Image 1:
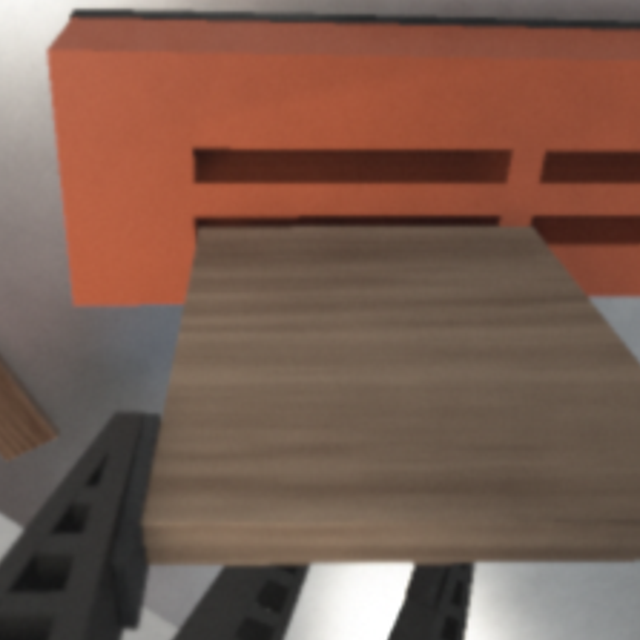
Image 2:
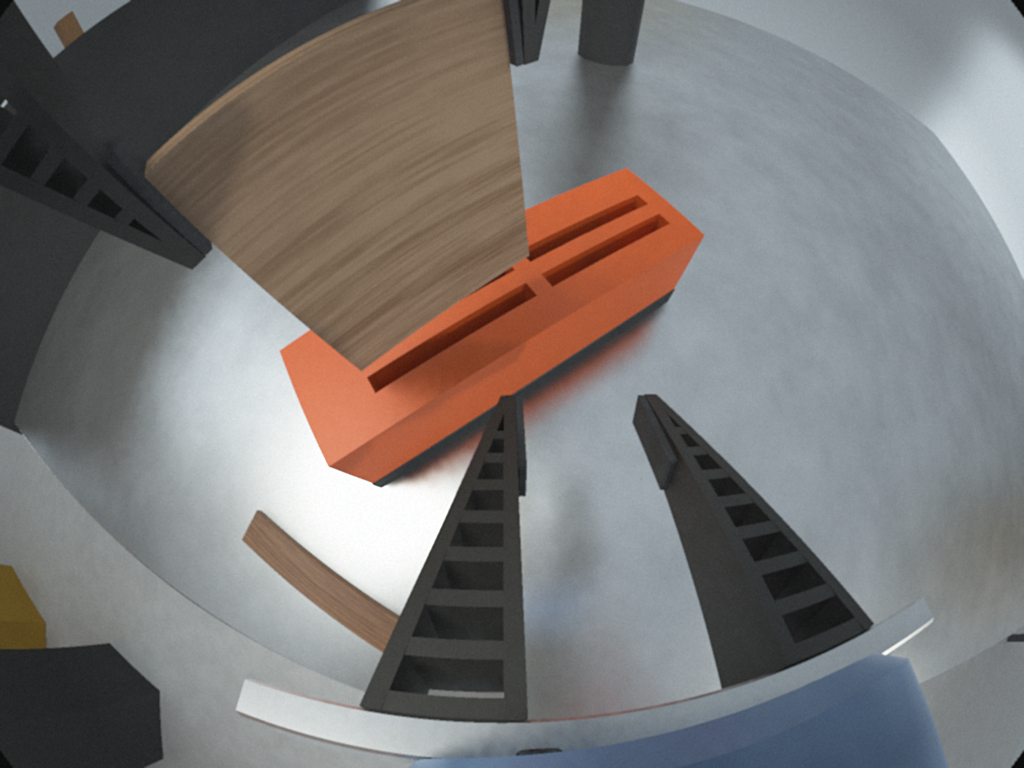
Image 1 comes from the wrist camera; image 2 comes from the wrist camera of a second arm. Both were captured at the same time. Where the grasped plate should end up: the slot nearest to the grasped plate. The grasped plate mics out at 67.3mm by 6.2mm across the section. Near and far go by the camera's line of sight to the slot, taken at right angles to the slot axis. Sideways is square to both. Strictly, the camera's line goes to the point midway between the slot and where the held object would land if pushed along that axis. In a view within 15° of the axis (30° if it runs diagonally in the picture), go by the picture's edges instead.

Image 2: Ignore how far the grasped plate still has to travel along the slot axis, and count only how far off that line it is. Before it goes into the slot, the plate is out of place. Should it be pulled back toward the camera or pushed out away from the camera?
Pulled back
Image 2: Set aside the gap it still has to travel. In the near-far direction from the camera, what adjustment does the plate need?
Move it nearer the camera.
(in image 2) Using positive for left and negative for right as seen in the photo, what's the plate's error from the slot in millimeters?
+0.8 mm
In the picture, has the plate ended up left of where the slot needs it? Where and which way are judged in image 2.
Yes
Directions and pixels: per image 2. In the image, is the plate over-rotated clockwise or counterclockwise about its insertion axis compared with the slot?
counterclockwise
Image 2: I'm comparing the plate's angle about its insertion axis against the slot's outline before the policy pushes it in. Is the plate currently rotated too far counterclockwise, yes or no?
Yes.
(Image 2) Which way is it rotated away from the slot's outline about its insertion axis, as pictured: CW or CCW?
CCW
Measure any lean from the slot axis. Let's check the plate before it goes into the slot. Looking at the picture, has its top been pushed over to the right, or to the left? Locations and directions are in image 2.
Left
